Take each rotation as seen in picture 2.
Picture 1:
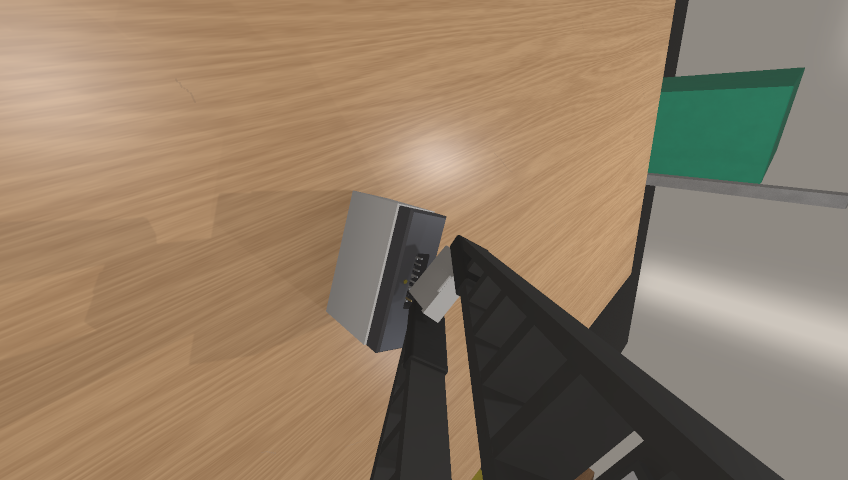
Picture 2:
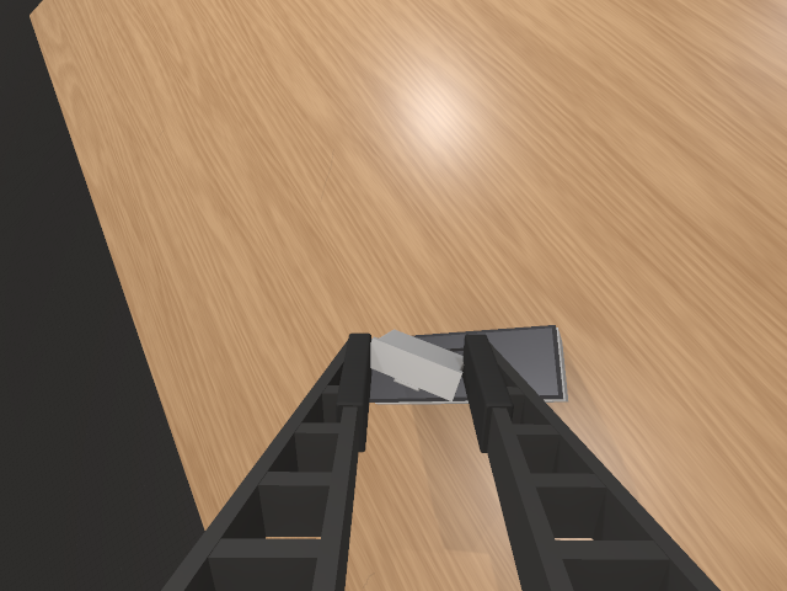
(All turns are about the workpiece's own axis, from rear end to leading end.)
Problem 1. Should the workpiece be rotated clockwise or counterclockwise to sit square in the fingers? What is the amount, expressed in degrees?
17° counterclockwise
